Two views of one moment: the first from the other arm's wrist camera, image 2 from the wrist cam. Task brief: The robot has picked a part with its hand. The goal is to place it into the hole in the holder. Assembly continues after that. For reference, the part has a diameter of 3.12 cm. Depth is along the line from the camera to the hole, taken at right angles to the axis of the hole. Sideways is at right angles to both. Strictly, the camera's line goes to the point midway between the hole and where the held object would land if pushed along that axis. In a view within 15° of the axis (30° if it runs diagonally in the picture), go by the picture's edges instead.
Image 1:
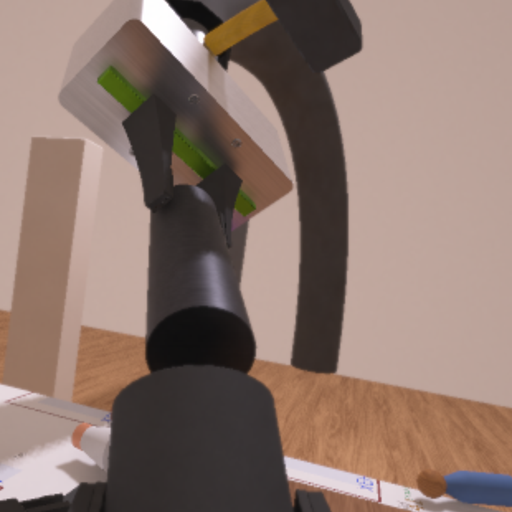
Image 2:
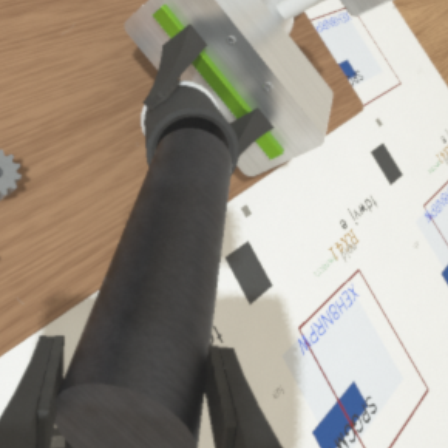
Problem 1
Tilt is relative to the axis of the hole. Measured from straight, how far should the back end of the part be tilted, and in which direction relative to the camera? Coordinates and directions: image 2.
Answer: 7°, toward the camera
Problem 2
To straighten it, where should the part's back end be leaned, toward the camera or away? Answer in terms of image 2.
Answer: It should be leaned toward the camera.
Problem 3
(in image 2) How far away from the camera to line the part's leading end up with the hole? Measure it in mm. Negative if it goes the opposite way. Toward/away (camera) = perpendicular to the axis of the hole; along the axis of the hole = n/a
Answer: 2.7
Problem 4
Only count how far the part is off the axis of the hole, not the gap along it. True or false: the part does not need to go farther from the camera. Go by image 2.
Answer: False
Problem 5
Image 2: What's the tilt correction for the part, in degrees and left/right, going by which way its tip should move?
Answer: 18° left
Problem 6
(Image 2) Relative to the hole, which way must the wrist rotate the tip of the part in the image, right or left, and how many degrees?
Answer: Left, 18 degrees
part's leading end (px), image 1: (201, 353)
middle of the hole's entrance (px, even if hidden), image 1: (193, 409)
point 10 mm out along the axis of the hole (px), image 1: (191, 375)
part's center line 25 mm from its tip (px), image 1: (195, 307)
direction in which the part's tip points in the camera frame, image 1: [0.04, 0.46, -0.89]
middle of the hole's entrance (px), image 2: (192, 153)
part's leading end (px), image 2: (192, 162)
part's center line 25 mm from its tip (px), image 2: (183, 199)
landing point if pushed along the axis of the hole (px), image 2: (187, 148)
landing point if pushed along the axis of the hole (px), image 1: (204, 410)
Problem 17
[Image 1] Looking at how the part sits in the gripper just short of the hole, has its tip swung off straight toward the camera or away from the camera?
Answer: Its tip has swung 19° toward the camera.
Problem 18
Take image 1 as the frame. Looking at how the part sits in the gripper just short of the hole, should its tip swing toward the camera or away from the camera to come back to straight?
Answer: Its tip should swing 19° away from the camera.
